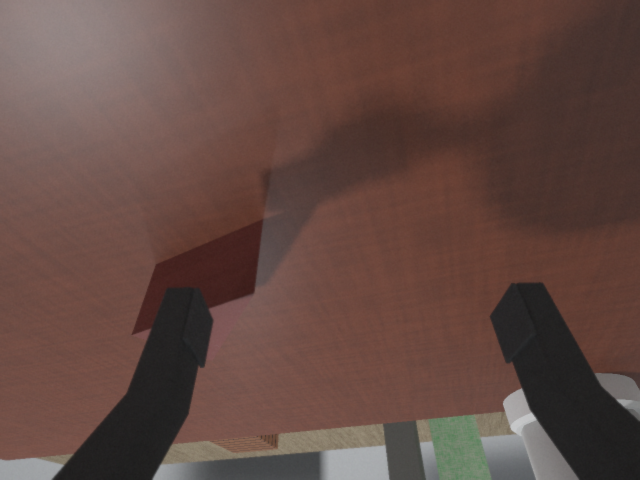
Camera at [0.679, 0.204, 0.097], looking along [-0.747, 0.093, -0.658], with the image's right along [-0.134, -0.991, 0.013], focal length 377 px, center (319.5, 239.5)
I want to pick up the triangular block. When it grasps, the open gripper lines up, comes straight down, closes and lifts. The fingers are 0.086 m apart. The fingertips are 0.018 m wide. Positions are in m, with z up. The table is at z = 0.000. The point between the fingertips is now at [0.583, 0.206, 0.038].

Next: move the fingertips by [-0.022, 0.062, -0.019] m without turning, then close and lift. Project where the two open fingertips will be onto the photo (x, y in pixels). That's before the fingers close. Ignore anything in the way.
[81, 305] and [303, 301]

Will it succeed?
Yes
